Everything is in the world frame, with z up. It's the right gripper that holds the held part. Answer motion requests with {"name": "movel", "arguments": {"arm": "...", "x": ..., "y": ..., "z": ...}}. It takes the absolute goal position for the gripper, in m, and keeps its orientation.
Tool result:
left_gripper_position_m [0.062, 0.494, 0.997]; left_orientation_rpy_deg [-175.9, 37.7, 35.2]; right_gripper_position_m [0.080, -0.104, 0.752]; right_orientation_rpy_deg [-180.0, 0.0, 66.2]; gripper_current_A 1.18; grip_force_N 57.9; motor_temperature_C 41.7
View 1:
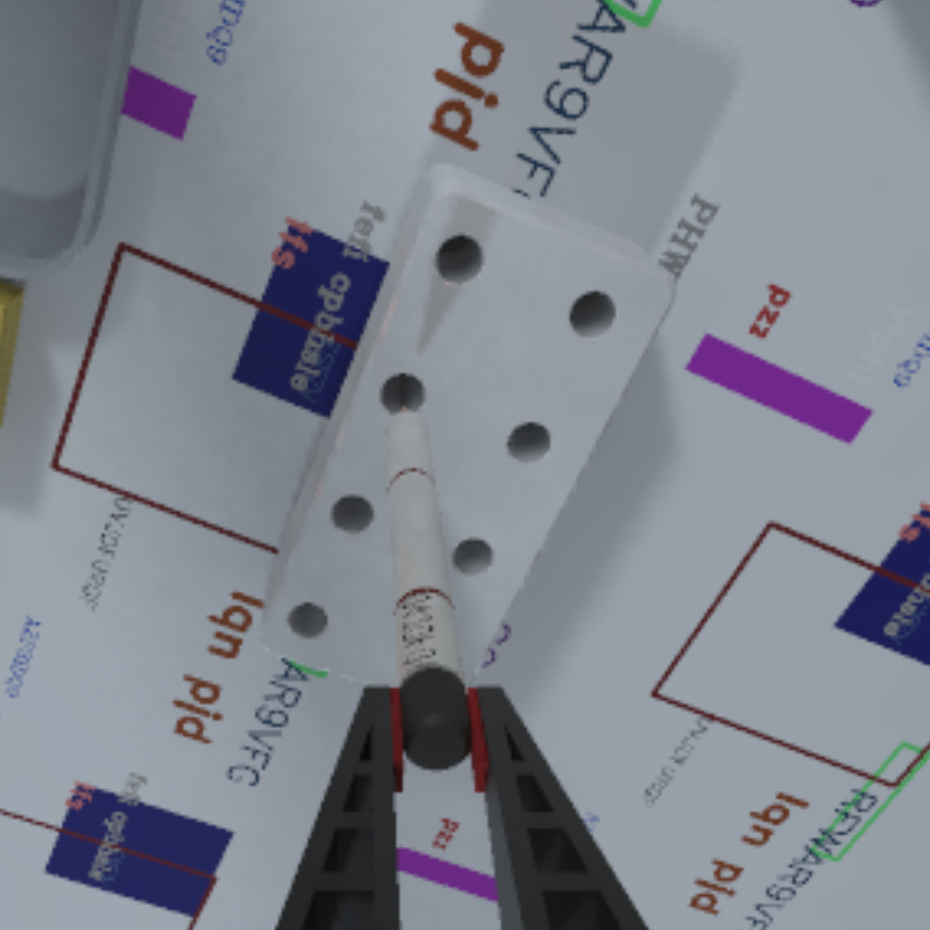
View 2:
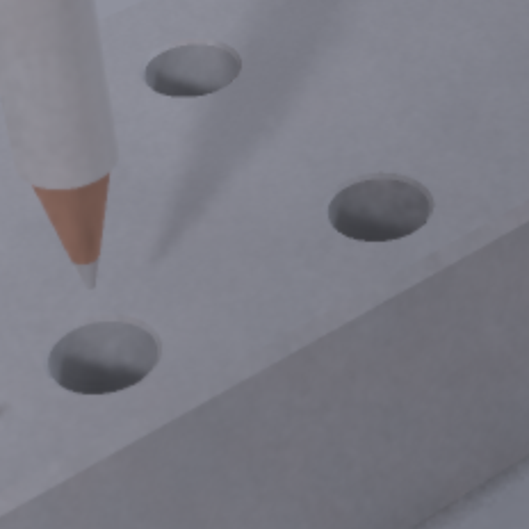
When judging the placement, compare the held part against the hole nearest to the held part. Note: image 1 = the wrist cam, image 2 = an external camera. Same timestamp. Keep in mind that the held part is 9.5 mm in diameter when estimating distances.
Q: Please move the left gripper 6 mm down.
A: {"name": "movel", "arguments": {"arm": "left", "x": 0.062, "y": 0.494, "z": 0.991}}
